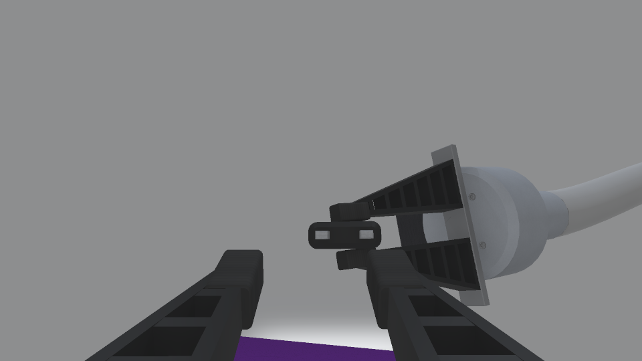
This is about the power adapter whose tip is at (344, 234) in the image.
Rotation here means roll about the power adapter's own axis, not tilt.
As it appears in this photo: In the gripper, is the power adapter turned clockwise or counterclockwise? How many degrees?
8° clockwise

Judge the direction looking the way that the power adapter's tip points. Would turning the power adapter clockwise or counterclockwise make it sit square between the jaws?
Clockwise

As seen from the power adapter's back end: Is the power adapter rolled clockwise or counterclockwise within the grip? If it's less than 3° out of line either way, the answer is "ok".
Counterclockwise

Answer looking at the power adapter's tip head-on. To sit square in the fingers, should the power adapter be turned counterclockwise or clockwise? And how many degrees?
8° counterclockwise
